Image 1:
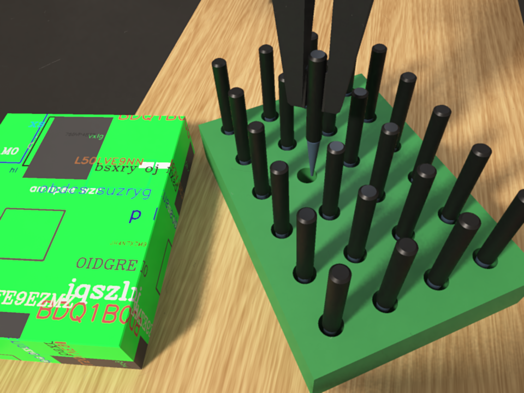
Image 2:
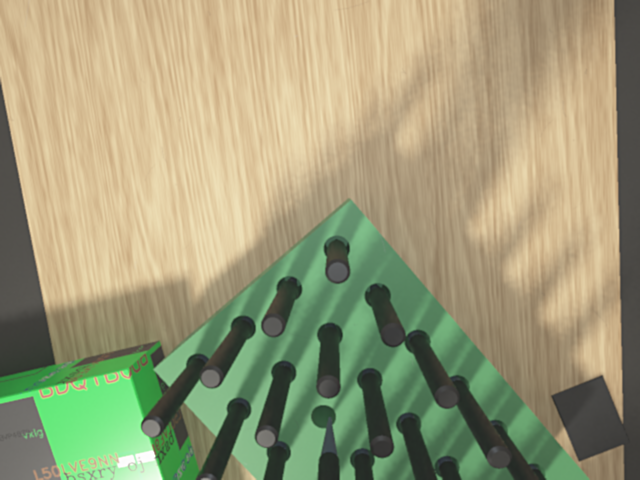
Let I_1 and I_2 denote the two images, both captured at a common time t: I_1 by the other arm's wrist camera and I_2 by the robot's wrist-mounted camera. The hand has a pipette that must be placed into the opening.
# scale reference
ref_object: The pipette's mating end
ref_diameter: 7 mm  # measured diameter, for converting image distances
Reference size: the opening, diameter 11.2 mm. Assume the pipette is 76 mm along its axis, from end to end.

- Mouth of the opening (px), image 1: x=307, y=175
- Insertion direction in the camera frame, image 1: [0.06, 0.61, 0.79]
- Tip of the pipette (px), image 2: x=329, y=418

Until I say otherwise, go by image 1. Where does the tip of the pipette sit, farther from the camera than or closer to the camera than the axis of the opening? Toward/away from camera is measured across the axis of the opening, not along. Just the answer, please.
Closer

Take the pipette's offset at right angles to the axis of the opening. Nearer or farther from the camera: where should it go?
farther
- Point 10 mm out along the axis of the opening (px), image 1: x=307, y=163
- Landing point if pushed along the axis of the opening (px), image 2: x=329, y=417
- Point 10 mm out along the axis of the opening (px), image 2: x=322, y=429
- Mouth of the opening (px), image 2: x=323, y=416
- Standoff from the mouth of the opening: 1 mm
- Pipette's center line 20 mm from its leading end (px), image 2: x=329, y=446
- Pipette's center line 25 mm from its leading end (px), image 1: x=313, y=143
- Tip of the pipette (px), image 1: x=311, y=175
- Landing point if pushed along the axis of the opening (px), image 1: x=311, y=176

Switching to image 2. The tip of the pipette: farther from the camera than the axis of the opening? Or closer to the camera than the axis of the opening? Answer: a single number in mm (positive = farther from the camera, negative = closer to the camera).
0
